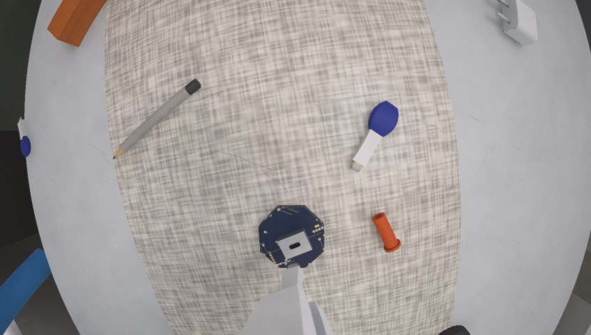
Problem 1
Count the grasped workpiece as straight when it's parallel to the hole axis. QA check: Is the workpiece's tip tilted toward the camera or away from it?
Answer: The tip is tilted 16° toward the camera.
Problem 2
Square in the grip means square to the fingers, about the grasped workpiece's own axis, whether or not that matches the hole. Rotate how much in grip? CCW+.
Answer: +9°
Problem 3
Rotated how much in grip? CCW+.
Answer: -9°
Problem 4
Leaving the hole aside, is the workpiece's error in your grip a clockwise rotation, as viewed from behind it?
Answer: Yes
